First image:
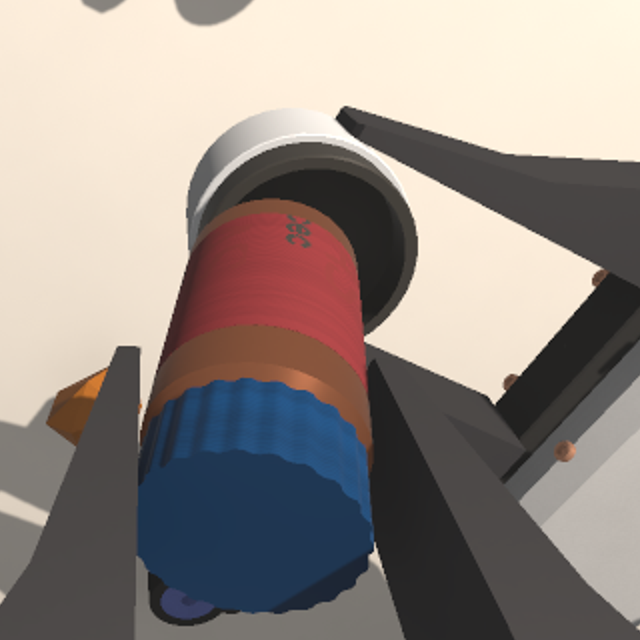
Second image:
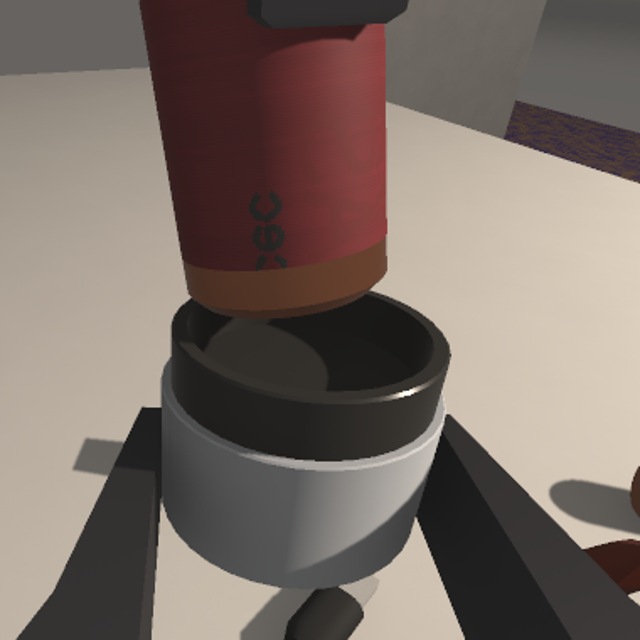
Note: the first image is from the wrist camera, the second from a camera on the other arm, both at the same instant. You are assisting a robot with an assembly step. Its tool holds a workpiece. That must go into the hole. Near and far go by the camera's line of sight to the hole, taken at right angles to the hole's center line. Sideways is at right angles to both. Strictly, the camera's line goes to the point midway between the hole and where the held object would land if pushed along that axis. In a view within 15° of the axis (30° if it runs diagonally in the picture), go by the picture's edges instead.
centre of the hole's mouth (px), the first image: (307, 263)
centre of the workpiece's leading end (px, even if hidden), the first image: (271, 270)
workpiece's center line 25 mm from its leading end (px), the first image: (263, 351)
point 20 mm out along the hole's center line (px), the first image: (327, 312)
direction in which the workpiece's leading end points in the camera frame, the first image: [0.18, -0.58, 0.79]
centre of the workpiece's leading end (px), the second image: (285, 287)
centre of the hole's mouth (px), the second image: (308, 327)
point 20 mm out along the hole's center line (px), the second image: (327, 189)
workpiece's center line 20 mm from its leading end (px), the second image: (273, 150)
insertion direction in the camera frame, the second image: [-0.04, 0.84, 0.54]
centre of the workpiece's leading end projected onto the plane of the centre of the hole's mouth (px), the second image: (283, 308)
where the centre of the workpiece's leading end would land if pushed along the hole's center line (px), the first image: (268, 262)
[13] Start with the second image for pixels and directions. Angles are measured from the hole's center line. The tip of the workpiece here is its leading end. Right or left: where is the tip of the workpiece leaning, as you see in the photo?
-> right
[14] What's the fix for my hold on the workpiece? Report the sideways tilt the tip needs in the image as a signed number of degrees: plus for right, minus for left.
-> -11.2°
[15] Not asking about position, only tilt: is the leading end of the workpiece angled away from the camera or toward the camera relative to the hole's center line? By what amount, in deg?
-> toward, 3.3°
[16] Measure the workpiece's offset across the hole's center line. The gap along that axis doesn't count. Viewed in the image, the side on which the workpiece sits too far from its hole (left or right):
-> Left
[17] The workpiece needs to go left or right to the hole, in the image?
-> Right
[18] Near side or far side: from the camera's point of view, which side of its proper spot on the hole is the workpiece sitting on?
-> Far side
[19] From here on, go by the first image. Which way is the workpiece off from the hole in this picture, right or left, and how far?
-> Left, 6.6 mm
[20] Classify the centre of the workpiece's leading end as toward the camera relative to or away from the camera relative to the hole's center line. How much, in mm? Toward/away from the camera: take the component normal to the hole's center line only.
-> toward, 3.0 mm
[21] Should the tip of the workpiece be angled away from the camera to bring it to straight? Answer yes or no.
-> yes
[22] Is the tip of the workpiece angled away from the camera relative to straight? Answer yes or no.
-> no
